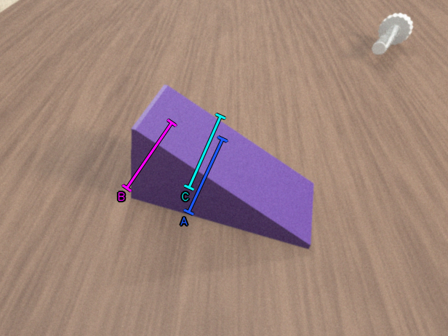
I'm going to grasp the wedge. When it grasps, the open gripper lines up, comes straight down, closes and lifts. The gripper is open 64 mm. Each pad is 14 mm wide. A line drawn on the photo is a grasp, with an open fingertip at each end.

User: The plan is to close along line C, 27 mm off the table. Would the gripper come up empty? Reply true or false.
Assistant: false
